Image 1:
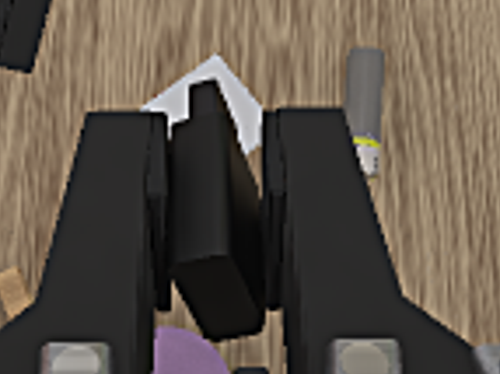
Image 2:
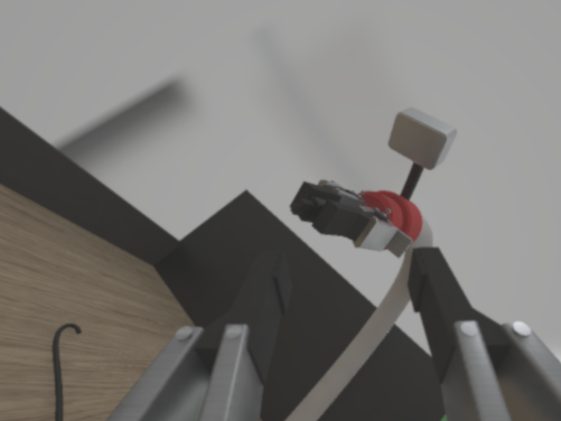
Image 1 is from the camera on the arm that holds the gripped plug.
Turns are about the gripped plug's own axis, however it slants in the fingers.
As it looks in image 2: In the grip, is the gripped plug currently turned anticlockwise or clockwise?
clockwise
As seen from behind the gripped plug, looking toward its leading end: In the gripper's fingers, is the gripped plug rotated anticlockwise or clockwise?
anticlockwise
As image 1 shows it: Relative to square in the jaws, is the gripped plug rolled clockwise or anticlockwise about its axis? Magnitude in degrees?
anticlockwise, 17 deg
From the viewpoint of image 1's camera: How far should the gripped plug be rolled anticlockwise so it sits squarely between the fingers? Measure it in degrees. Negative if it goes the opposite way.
-17
